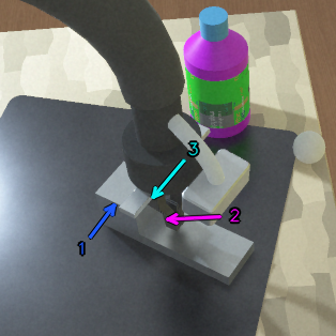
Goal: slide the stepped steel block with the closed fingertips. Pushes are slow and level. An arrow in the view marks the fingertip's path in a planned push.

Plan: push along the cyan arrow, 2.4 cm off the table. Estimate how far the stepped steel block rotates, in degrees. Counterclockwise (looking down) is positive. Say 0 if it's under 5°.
11
